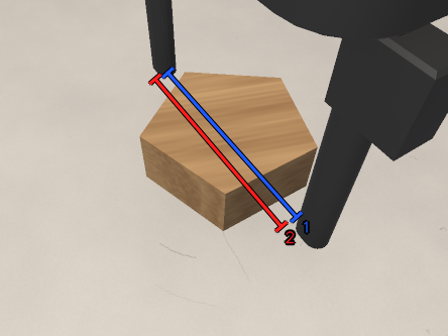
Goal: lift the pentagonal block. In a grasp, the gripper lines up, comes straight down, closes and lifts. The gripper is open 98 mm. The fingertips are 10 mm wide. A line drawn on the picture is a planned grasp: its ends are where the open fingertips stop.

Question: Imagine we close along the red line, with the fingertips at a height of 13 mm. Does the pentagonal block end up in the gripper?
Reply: Yes.
